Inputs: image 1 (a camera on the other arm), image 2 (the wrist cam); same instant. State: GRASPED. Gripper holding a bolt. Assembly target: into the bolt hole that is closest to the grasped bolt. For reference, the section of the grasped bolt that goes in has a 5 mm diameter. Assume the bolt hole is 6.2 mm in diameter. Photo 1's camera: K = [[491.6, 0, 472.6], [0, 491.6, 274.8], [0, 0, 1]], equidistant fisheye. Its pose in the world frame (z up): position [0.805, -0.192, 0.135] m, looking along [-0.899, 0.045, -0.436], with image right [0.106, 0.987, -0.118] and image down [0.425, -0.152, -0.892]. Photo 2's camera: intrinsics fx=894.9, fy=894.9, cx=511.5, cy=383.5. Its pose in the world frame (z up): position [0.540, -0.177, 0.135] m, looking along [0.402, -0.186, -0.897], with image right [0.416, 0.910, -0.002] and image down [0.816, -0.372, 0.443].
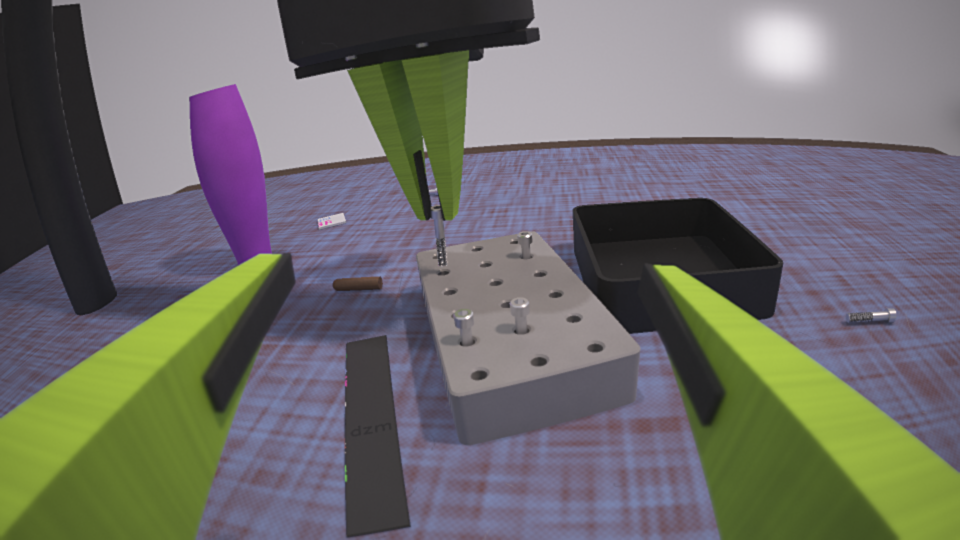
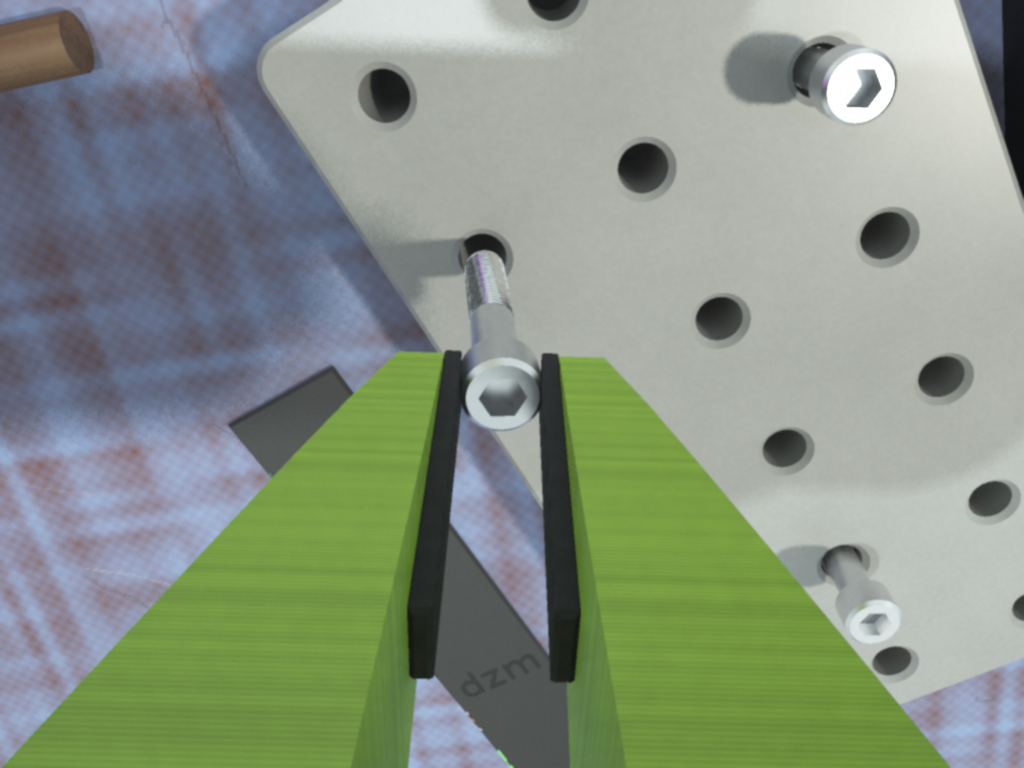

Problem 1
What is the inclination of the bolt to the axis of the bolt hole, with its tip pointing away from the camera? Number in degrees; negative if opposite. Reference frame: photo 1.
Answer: 4.3

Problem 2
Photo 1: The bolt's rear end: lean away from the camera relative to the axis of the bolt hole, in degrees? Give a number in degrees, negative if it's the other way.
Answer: -4.3

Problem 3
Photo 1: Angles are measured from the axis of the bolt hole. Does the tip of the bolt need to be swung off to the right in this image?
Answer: Yes.

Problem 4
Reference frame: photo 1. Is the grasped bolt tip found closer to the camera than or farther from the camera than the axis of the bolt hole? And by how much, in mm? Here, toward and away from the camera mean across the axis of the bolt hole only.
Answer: 0 mm
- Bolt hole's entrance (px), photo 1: (443, 272)
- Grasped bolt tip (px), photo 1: (442, 264)
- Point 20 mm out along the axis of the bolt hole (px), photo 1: (437, 237)
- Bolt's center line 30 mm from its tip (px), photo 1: (437, 211)
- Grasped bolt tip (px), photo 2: (484, 268)
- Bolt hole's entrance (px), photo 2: (482, 259)
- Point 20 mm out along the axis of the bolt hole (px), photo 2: (476, 318)
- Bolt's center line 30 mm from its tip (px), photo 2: (501, 387)
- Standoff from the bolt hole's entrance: 4 mm
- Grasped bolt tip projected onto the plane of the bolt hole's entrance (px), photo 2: (485, 257)
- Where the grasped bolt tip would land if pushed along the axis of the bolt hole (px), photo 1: (444, 272)
